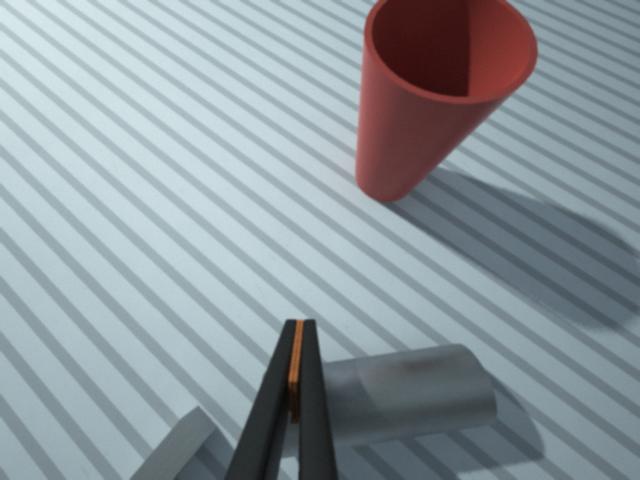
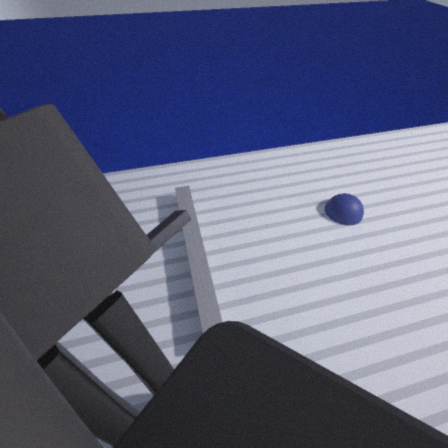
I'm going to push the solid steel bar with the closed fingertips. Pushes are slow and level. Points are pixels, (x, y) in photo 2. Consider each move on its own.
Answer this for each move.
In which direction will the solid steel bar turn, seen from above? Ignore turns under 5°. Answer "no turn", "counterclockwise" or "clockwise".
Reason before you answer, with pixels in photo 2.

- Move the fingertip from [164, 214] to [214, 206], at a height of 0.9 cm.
Center of mass: [195, 253]
Looking along the push, its line passes 6.0 cm left of the center of mass.
Pushing on the left turns it clockwise.
Answer: clockwise

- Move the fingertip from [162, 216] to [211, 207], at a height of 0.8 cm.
Center of mass: [195, 253]
Looking along the push, its line passes 5.9 cm left of the center of mass.
Pushing on the left turns it clockwise.
Answer: clockwise

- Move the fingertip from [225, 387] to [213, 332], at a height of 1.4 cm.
Center of mass: [195, 253]
The line of the push goes through the center of mass.
That leaves almost no lever to turn it.
Answer: no turn
